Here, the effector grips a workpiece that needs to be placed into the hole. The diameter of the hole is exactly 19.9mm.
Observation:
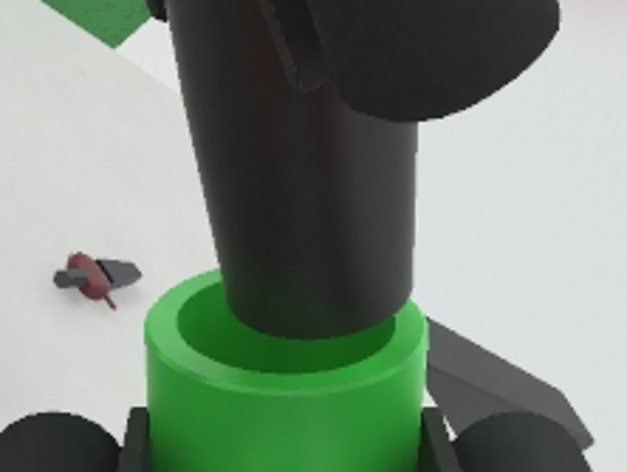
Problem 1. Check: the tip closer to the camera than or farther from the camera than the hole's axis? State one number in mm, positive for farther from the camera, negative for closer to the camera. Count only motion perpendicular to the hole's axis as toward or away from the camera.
+1.8
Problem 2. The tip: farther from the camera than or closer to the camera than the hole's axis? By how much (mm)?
farther, 1.8 mm
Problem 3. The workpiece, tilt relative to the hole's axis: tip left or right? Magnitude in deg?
right, 6°
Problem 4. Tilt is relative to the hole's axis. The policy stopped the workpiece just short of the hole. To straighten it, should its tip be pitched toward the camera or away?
Its tip should be pitched toward the camera.
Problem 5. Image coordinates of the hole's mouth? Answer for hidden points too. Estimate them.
(285, 319)
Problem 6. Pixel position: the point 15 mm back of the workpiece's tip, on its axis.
(304, 135)
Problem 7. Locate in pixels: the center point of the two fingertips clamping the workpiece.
(302, 4)
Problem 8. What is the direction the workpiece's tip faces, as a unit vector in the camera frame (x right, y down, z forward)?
[0.11, 0.81, 0.57]
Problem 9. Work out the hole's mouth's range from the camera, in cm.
11.8 cm
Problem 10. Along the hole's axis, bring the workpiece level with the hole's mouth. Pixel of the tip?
(318, 310)
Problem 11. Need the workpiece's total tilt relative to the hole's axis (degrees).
8°
